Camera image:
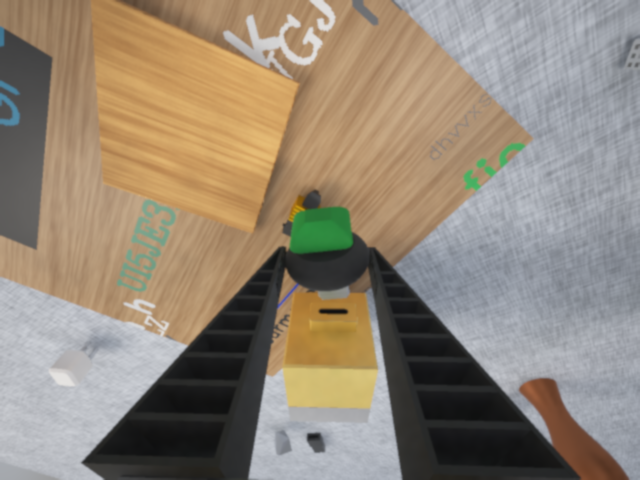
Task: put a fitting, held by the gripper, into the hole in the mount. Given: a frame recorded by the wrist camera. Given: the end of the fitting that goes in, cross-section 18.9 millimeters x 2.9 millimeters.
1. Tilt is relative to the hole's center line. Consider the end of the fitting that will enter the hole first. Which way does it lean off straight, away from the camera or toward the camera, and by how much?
Away from the camera, 7°

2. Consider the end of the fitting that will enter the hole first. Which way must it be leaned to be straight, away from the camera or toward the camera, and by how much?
Toward the camera, 7°

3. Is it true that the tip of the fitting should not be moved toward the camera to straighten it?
No

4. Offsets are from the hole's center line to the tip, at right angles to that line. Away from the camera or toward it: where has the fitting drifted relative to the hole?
Toward it

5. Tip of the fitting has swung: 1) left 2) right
2

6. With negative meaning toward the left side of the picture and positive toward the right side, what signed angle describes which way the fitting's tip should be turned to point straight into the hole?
-8°

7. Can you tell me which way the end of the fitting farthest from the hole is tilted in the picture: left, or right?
Left
